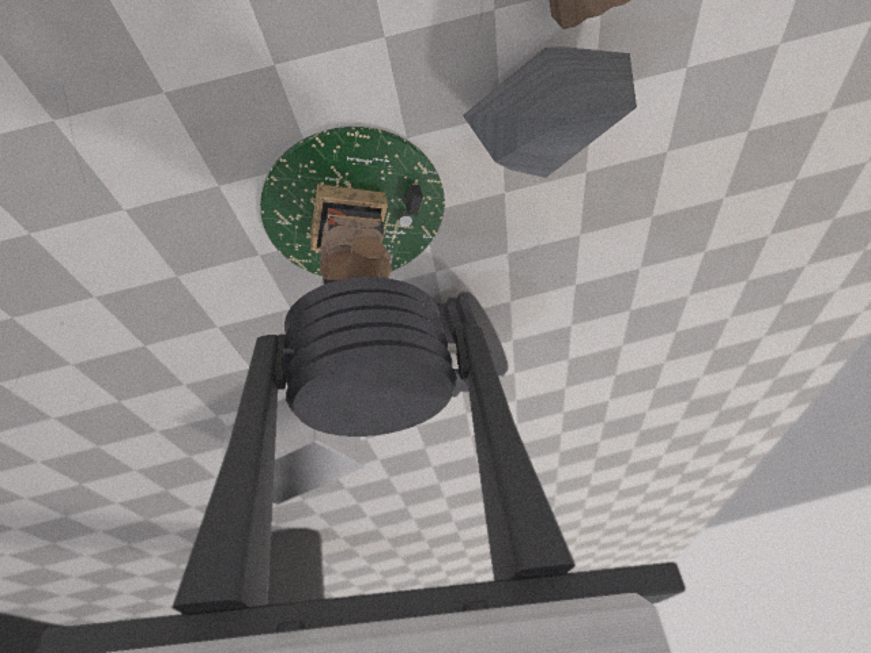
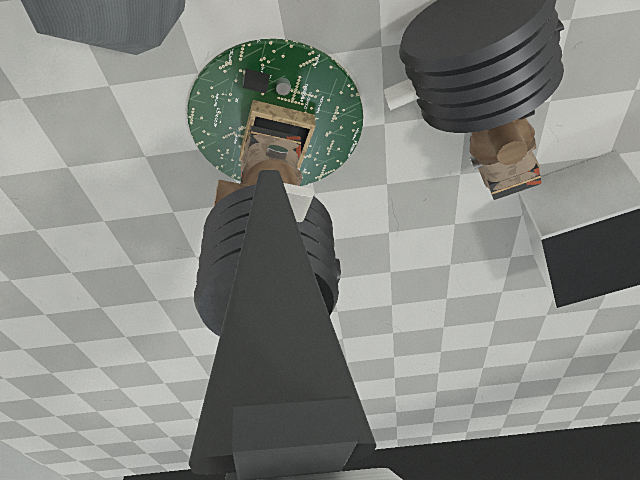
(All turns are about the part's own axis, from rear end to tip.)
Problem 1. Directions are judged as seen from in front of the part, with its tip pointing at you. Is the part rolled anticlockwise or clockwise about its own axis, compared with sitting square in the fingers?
Anticlockwise

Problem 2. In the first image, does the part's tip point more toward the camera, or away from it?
Away
